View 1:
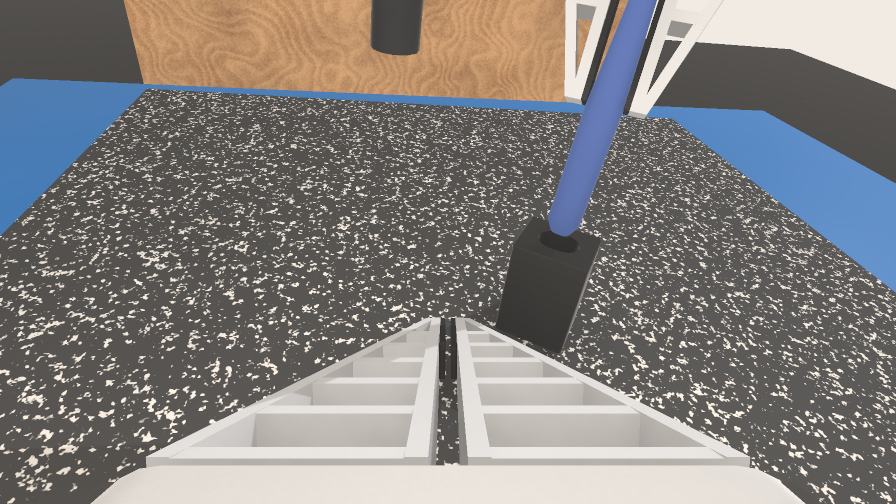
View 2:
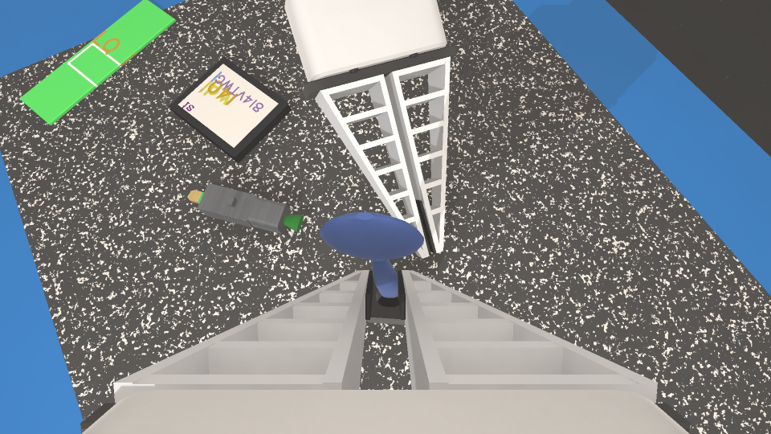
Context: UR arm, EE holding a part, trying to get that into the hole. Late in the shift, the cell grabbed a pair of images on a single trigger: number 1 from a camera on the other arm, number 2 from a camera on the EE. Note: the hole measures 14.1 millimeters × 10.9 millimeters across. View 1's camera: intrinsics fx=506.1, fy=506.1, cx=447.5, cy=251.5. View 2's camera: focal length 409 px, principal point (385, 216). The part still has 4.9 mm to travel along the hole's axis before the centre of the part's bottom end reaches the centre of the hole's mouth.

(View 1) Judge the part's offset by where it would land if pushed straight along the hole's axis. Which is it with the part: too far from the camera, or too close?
Too close to the camera, 2 mm.
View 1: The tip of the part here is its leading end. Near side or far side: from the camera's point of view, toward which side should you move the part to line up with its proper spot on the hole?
Far side
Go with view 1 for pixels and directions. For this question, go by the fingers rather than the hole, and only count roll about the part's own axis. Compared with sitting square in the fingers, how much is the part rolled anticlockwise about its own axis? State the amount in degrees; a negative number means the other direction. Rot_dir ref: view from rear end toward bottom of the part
-2
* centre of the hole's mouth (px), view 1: (558, 241)
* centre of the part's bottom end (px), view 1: (559, 231)
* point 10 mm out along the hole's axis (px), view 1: (565, 216)
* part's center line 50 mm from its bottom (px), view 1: (614, 79)
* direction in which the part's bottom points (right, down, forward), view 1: [-0.16, 0.80, 0.58]
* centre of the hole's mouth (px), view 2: (389, 296)
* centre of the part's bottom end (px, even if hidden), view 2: (390, 291)
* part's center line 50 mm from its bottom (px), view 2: (384, 274)
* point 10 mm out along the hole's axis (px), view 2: (389, 293)
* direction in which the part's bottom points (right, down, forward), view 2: [0.06, 0.31, 0.95]
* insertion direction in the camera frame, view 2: [0.00, 0.32, 0.95]
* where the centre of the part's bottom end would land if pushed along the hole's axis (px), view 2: (390, 292)
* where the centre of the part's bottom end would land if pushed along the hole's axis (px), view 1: (556, 243)
